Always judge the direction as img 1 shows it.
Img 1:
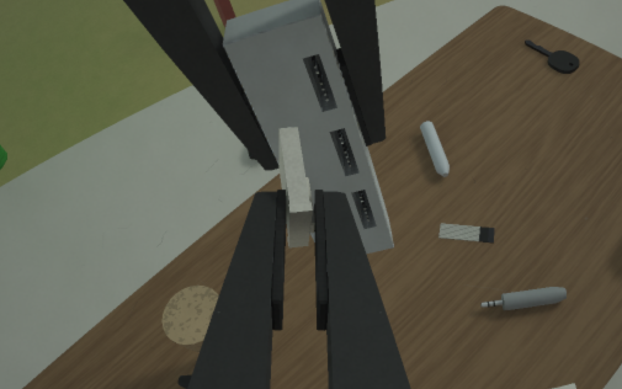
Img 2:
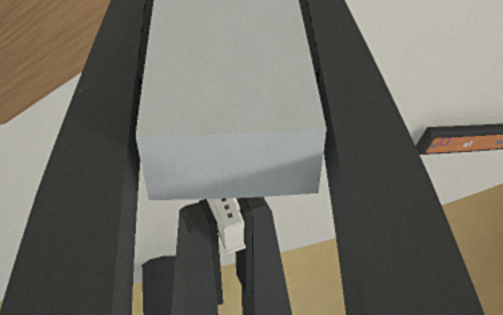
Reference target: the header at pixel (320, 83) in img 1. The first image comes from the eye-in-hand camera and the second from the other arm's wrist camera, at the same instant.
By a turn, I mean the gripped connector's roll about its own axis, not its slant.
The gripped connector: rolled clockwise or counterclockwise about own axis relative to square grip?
Clockwise
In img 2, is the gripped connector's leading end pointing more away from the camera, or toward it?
Toward
